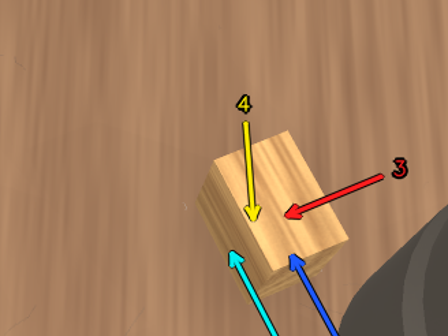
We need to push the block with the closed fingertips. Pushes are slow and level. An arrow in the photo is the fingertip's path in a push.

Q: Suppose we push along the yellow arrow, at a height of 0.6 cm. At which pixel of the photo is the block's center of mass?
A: [267, 219]

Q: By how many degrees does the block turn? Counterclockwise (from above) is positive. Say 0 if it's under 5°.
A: 0
